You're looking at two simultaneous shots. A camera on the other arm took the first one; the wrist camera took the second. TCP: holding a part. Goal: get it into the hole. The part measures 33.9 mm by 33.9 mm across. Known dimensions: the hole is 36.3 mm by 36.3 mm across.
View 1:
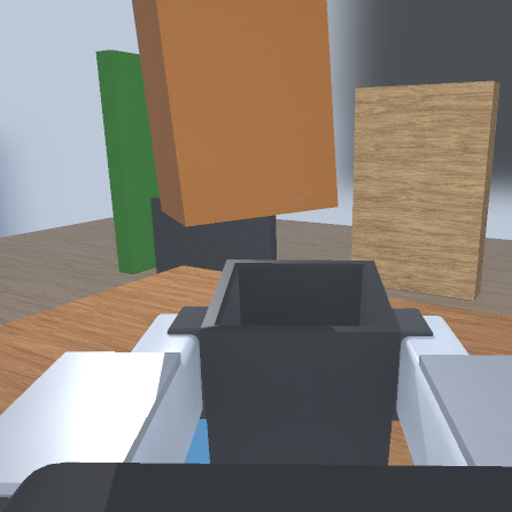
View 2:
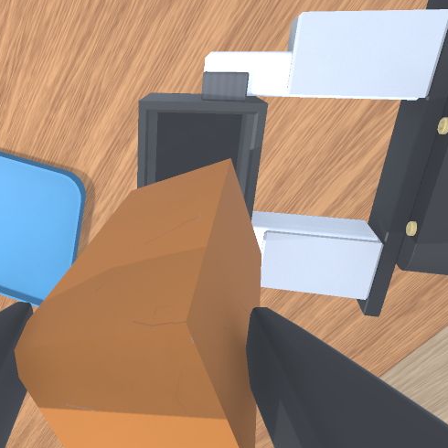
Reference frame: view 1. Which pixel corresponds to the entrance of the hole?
x=300, y=290
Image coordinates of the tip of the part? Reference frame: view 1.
x=243, y=209
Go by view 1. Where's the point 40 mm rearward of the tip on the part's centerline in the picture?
x=224, y=28
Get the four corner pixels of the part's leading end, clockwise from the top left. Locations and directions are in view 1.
x=161, y=211, x=283, y=196, x=338, y=206, x=185, y=226
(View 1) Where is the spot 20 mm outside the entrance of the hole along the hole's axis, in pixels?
x=300, y=214
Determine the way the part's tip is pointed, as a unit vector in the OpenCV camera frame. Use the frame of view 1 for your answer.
[0.08, 0.97, 0.25]
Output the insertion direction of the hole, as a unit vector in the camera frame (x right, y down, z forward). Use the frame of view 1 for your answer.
[0.00, 0.92, 0.38]
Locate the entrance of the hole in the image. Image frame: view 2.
x=197, y=165
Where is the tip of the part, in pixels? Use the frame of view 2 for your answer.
x=195, y=222
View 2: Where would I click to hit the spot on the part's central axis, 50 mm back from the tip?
x=163, y=311
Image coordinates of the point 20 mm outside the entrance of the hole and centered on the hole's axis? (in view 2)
x=197, y=180
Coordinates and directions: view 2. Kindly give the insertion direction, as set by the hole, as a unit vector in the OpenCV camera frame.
[0.15, -0.42, 0.89]
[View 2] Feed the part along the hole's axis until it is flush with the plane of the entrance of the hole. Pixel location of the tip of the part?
x=196, y=202
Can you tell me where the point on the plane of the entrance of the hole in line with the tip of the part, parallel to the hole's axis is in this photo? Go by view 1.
x=246, y=290
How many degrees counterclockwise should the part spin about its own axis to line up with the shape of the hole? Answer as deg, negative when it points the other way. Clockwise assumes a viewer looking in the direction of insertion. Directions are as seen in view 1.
-23.2
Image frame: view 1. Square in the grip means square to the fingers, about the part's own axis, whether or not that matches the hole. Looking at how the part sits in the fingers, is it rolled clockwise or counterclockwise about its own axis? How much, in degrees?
counterclockwise, 24.5 degrees
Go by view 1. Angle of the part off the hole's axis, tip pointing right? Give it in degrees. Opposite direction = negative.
4.2
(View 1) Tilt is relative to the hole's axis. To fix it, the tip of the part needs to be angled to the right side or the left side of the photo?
It needs to be angled to the left side.
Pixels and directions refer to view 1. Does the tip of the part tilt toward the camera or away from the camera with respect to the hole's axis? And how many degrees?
toward, 8.2 degrees
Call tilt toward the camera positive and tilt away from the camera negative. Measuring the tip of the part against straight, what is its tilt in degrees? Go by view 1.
+8.2°
